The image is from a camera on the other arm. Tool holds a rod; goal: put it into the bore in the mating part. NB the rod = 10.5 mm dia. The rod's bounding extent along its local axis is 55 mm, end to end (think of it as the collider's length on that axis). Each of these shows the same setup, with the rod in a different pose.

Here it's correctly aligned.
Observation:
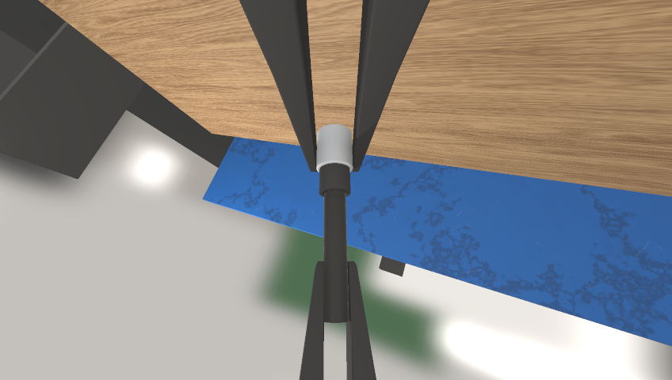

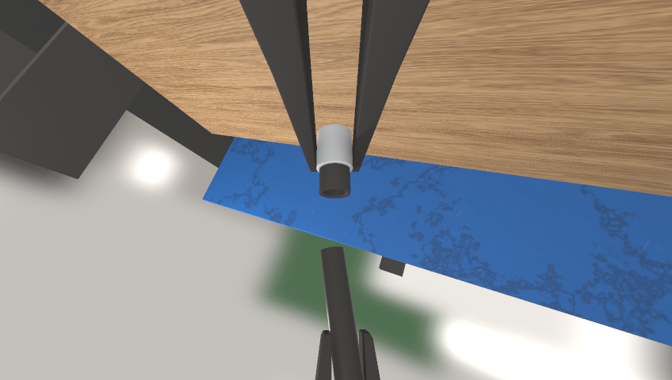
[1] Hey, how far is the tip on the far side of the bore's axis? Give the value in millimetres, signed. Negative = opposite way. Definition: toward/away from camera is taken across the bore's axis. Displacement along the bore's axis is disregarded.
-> -2

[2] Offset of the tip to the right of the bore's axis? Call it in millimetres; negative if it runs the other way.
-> -1

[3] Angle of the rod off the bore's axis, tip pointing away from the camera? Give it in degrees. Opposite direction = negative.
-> 6
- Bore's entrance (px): [334, 193]
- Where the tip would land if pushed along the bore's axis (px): [331, 192]

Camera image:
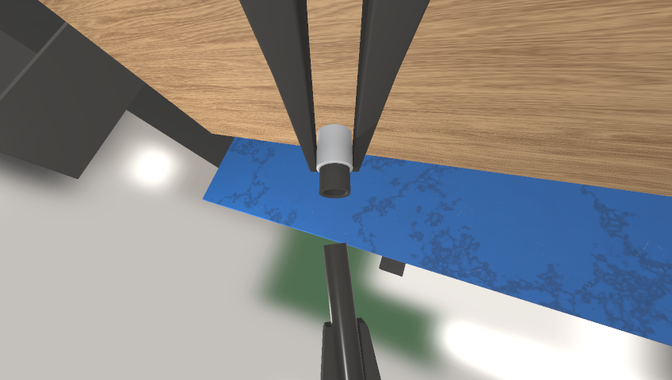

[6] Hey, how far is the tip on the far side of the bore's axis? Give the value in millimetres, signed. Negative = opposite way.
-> -2

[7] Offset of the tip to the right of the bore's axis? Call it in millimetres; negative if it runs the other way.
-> 0

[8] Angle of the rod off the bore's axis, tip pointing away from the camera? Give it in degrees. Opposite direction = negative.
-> -6
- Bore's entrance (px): [334, 193]
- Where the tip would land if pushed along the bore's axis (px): [334, 192]

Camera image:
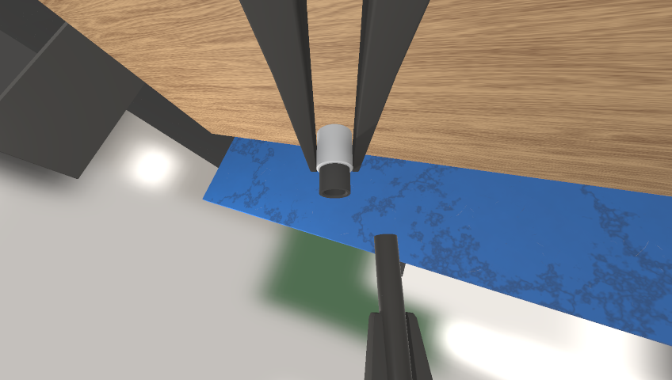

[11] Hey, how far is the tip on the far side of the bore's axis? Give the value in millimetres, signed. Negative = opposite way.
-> 4

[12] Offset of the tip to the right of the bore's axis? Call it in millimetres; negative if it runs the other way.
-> 23

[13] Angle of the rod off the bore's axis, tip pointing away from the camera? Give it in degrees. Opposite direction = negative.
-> 3
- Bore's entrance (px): [334, 193]
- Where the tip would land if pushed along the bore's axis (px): [382, 194]

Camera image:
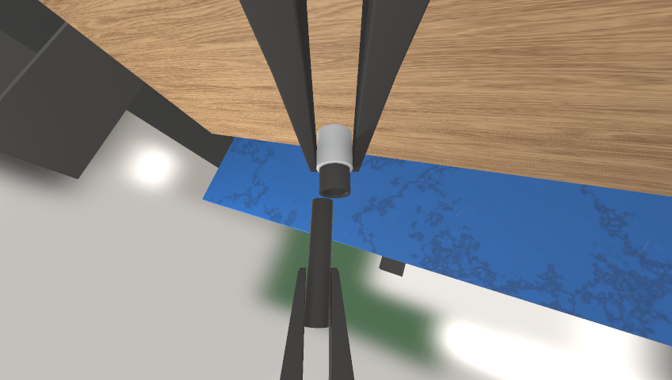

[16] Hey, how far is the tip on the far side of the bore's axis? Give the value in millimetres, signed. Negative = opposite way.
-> 5

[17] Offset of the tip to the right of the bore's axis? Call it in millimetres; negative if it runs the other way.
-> -6

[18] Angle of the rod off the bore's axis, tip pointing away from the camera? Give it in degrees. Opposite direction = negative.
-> 1
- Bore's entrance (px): [334, 193]
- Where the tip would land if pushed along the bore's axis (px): [322, 196]

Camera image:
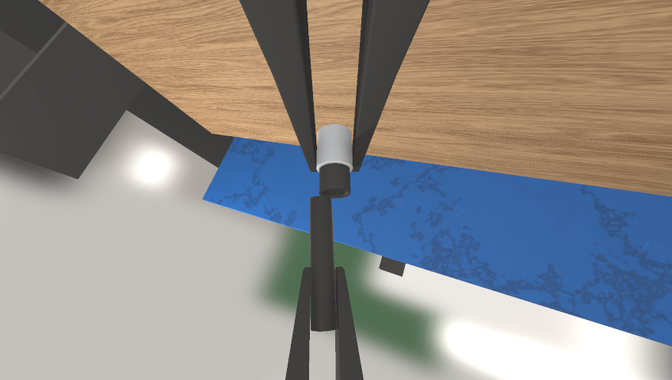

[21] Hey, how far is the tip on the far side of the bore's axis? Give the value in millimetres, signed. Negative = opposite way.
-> 0

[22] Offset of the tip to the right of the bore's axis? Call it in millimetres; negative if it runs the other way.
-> -7

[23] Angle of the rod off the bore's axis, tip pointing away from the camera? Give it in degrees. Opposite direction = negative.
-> 0
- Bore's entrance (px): [334, 193]
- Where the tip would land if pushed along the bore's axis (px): [320, 193]
